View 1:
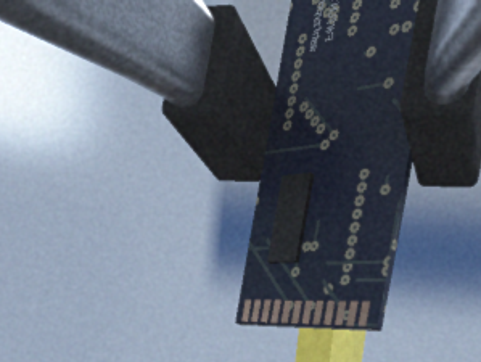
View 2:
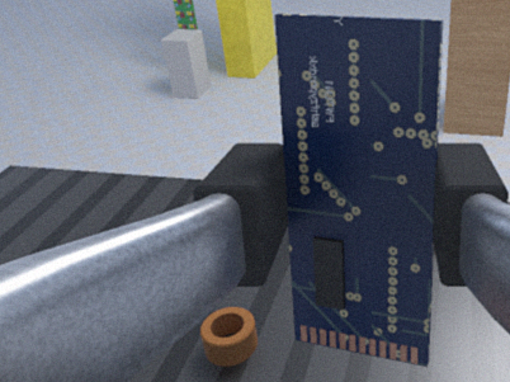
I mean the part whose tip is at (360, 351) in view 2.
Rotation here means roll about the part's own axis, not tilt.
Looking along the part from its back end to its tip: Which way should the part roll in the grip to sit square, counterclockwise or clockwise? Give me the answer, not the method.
counterclockwise
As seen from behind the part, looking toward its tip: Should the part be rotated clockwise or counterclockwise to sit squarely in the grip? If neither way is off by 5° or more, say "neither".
counterclockwise
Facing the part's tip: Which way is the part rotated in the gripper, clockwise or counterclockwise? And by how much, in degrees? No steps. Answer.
16.5° counterclockwise
